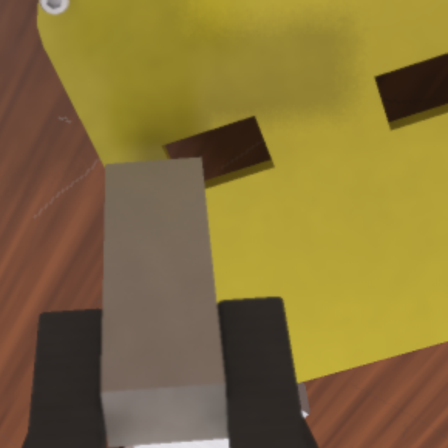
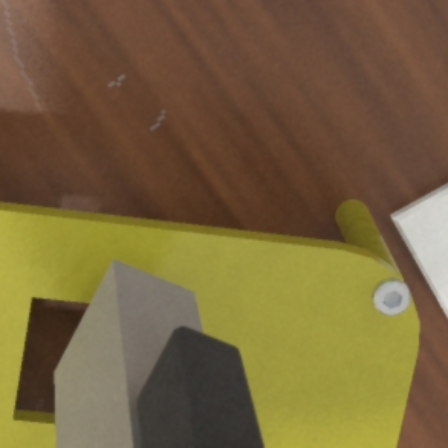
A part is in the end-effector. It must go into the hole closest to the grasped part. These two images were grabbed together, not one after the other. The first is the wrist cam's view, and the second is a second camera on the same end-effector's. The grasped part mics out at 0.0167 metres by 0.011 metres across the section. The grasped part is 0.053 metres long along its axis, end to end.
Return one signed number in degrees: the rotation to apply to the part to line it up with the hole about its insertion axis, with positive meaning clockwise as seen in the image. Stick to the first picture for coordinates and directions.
-17
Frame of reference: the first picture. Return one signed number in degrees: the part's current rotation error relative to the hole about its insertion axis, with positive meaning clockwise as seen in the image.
17
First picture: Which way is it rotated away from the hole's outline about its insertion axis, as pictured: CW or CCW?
CW
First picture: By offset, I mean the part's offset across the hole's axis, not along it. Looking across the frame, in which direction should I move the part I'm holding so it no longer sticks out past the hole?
To the right.
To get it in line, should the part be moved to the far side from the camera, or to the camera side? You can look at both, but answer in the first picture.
To the far side from the camera, 2 mm.
